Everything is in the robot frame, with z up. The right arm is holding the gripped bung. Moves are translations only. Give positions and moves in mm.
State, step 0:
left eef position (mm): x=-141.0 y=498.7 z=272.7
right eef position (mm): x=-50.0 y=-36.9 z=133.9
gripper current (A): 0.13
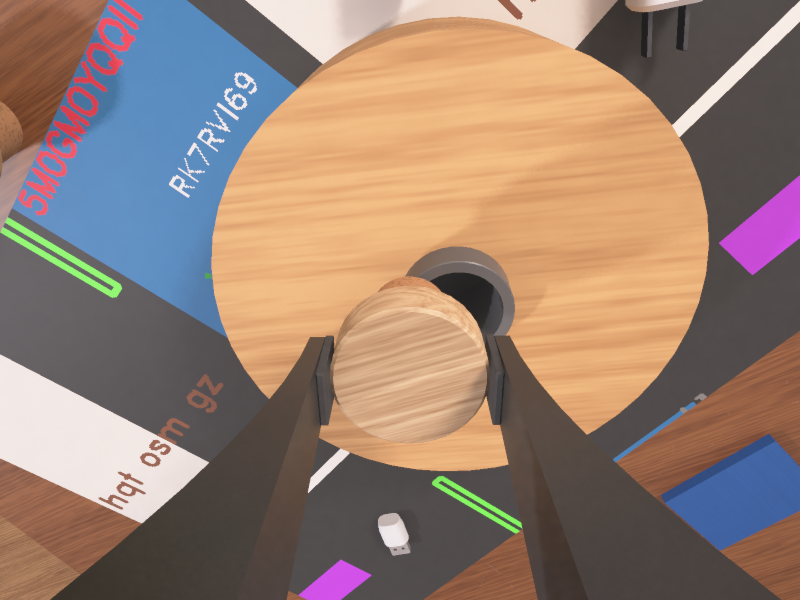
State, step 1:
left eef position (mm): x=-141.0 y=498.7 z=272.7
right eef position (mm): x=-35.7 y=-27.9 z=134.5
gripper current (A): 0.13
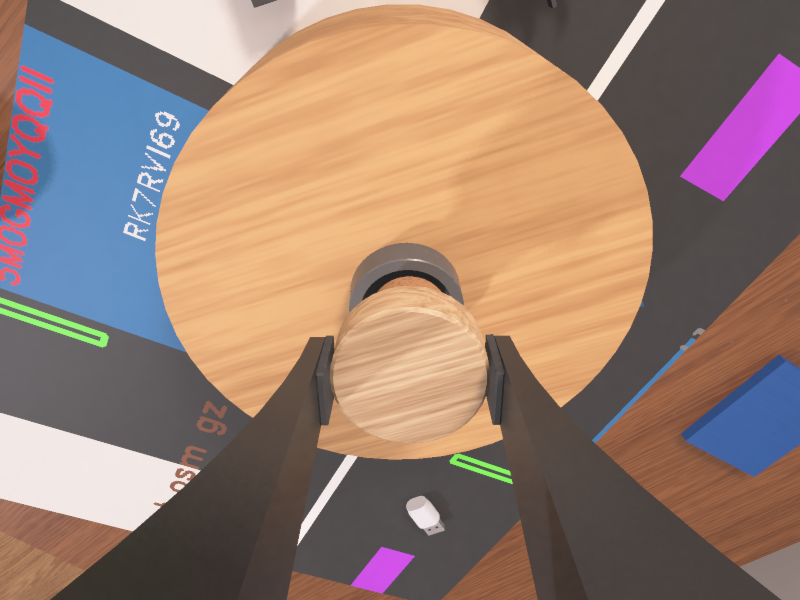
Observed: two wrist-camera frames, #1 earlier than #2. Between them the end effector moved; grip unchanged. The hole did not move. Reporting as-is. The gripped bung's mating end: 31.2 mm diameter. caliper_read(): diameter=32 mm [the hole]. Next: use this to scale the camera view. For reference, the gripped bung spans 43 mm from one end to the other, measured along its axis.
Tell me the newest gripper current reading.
0.13 A
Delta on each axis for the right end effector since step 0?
x=14.3 y=9.0 z=0.6
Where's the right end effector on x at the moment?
-35.7
